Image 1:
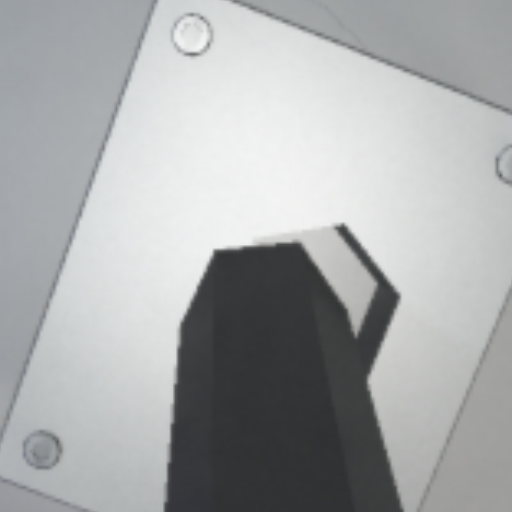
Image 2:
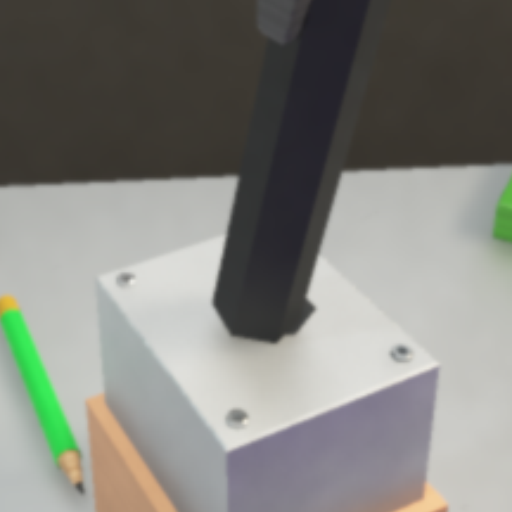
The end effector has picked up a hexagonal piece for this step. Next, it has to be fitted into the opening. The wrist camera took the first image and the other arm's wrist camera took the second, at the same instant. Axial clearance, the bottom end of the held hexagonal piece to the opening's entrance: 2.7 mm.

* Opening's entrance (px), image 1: (310, 311)
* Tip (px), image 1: (263, 318)
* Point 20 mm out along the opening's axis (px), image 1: (317, 321)
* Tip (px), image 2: (255, 311)
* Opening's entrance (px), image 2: (268, 307)
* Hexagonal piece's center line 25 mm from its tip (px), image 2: (276, 226)
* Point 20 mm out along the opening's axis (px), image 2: (269, 234)
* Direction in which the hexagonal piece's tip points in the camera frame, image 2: [-0.10, 0.80, 0.59]
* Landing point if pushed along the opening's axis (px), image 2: (255, 321)
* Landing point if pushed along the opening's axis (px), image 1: (263, 316)

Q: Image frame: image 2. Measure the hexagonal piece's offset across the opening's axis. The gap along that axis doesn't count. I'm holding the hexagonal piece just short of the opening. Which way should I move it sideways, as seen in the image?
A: Right.

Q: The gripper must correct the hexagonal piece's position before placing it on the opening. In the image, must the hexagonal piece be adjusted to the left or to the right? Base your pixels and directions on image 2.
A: To the right

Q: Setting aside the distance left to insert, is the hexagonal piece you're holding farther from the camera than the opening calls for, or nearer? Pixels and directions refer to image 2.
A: Nearer

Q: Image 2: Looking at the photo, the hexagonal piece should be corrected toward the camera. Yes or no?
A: No

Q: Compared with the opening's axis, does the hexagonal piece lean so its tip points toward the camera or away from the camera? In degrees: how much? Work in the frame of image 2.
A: 6° away

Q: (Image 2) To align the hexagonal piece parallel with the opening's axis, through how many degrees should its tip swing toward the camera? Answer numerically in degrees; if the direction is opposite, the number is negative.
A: 6

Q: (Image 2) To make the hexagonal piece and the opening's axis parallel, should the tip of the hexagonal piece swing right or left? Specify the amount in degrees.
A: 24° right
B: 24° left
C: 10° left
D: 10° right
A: D

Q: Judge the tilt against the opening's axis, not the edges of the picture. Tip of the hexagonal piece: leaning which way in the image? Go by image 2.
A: Left

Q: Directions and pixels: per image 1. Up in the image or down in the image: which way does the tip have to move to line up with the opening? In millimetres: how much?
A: 1 mm up
